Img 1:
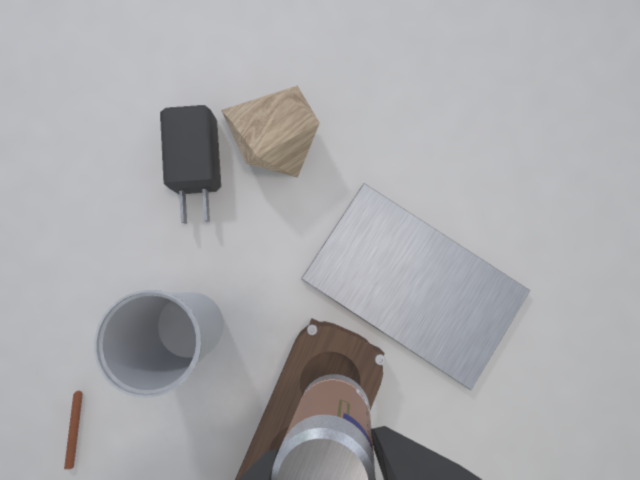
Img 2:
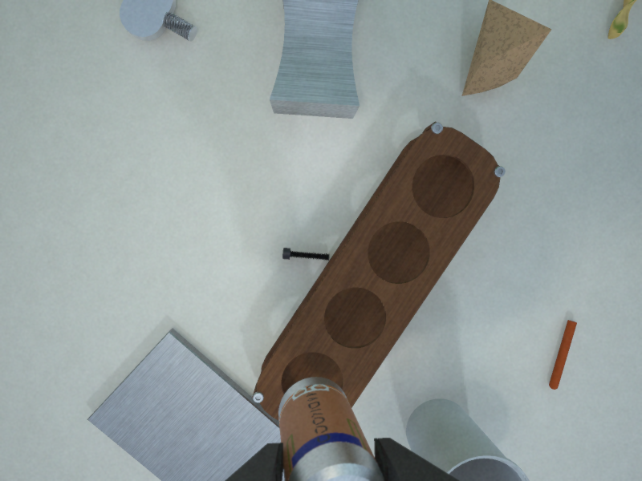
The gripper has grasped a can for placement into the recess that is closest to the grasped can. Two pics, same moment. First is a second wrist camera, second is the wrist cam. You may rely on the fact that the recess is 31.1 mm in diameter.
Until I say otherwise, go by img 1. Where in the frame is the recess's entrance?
[330, 382]
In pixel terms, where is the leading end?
[334, 408]
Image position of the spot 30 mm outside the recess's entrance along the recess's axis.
[333, 401]
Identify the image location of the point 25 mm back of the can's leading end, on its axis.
[331, 432]
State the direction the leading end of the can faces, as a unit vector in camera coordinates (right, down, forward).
[0.09, 0.07, 0.99]
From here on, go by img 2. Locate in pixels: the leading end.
[313, 408]
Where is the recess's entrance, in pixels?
[312, 382]
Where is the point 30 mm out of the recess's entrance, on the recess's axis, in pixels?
[313, 412]
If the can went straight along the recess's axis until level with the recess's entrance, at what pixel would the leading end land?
[311, 377]
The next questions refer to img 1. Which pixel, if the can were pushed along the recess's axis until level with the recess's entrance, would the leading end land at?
[331, 387]
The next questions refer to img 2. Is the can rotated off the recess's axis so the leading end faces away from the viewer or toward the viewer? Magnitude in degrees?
0.6° toward
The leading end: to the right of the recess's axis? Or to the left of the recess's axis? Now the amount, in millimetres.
0.1 mm left
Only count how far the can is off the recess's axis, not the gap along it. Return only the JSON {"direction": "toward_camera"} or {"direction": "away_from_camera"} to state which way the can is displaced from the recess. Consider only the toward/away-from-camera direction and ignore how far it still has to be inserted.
{"direction": "toward_camera"}
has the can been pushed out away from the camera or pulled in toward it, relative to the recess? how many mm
pulled in toward the camera, 2.4 mm
